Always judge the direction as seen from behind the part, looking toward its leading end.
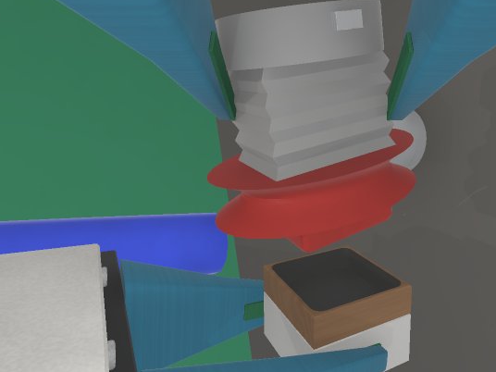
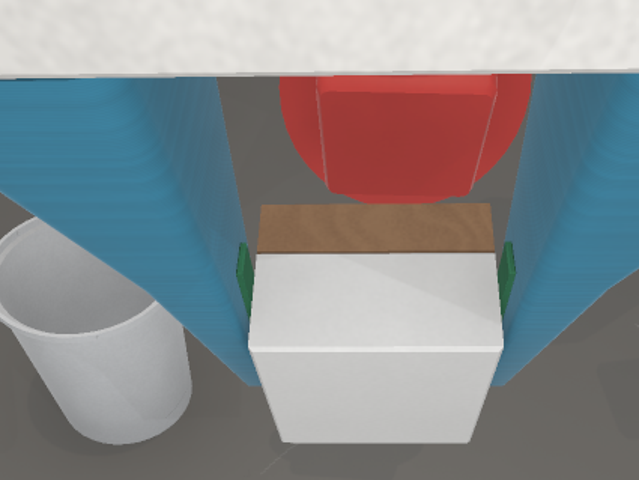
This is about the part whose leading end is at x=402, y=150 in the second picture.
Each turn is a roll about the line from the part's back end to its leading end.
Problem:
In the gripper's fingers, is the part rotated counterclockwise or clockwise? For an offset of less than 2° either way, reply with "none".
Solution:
Counterclockwise
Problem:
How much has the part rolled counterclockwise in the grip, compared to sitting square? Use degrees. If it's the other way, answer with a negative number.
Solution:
31
